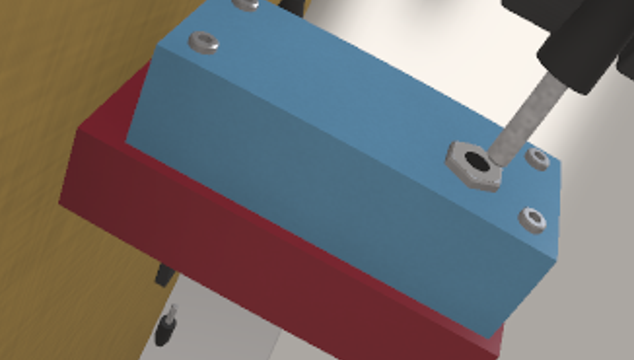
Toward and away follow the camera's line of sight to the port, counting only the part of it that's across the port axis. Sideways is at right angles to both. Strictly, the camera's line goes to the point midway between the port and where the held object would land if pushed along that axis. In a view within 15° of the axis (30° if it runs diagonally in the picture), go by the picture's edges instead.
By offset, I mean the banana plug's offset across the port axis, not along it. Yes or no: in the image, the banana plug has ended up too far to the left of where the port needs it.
No
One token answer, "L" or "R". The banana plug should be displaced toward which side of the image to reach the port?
L
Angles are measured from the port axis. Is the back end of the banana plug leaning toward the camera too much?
No
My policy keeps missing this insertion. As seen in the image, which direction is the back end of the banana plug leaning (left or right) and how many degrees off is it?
Right, 4 degrees
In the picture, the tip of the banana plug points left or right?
left
